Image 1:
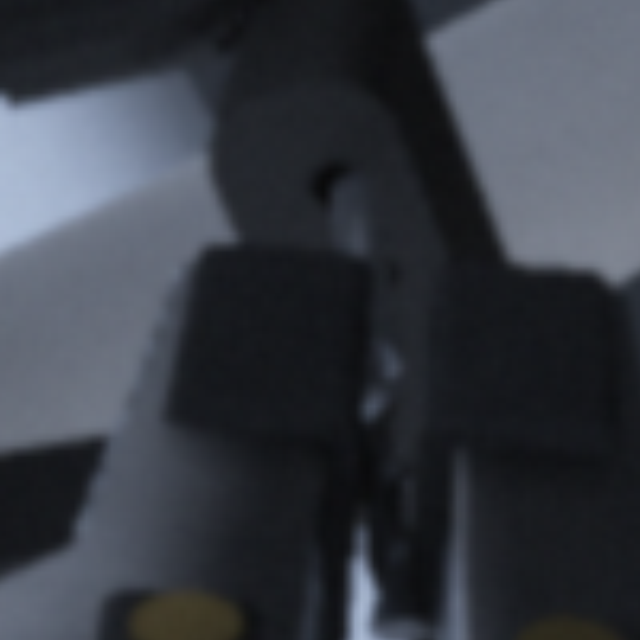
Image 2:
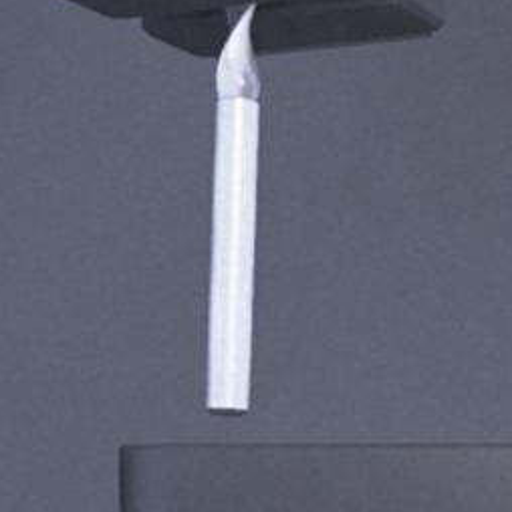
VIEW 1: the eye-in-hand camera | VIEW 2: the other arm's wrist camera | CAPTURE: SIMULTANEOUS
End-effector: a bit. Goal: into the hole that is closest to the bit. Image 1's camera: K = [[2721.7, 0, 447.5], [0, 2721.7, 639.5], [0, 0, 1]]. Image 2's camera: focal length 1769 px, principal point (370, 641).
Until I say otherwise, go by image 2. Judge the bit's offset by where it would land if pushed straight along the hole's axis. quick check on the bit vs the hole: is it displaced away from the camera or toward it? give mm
away from the camera, 2 mm
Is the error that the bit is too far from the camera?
Yes
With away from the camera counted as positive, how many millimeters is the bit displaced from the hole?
2 mm
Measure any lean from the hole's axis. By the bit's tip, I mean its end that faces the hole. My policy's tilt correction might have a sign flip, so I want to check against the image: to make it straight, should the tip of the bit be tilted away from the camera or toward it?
The tip should be tilted away from the camera.
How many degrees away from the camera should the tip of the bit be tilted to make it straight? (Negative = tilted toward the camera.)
4°
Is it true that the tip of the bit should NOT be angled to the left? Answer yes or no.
yes
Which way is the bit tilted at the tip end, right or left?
Left
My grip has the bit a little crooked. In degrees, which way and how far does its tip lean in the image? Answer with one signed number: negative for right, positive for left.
2°
